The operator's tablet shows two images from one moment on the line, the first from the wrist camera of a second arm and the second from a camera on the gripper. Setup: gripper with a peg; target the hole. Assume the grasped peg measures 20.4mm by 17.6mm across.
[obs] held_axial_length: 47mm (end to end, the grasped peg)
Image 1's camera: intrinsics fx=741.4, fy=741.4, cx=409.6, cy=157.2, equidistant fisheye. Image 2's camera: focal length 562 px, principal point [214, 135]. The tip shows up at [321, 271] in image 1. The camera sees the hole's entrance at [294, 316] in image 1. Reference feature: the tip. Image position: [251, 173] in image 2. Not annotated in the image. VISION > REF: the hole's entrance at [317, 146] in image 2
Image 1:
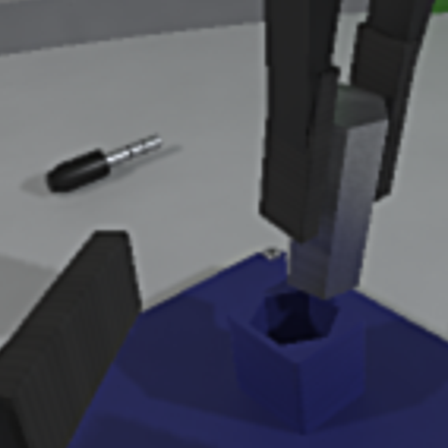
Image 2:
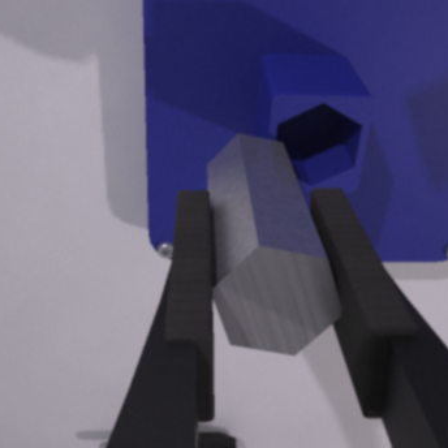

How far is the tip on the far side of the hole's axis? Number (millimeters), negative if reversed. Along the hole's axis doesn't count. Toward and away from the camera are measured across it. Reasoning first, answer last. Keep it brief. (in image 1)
Image 1: tip at [321, 271], hole at [294, 316]
Image 2: tip at [251, 173], hole at [317, 146]
Let g be the gap along the axis, d the offset away from image 1's camera, and s the offset to the right in image 1
s ≈ 7.2 mm
In image 1 it looks 10.7 mm out along the axis: 0.78 g + 0.63 d - 0.02 s = 10.7
In image 2 it looks -16.0 mm across the axis (right is positive): -0.92 d - 0.4 s = -16.0
Solving: g = 2.4 mm, d = 14.3 mm
So: 14.3
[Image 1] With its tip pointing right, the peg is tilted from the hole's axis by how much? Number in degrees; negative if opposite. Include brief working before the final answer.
Tip at [321, 271]
30 mm back along its center line: [335, 172]
If it were straight, that would be at [317, 164]
The difference has a component of 17.0 px right
At about 4.39 px/mm, that's 17.0 / 4.39 = 3.9 mm
Its tail end leans asin(3.9 / 30) = 7° that way, so its tip points left
So: -7
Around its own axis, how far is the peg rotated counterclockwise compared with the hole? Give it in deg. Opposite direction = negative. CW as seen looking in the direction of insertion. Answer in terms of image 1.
19
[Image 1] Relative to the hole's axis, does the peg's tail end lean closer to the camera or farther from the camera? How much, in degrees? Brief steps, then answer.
Tip at [321, 271]
30 mm back along its center line: [335, 172]
If it were straight, that would be at [317, 164]
The difference has a component of 6.9 px closer to the camera
At about 2.03 px/mm, that's 6.9 / 2.03 = 3.4 mm
Its tail end leans asin(3.4 / 30) = 7° that way, so its tip points farther from the camera
So: closer, 7 degrees
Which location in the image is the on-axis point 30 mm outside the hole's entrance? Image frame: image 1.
[287, 206]
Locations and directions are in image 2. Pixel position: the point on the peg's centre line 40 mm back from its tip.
[271, 274]
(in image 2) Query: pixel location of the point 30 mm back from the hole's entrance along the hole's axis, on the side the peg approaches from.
[349, 231]
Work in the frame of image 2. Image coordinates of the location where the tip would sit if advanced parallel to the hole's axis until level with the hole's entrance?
[250, 167]
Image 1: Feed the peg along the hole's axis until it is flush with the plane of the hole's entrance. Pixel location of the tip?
[322, 279]
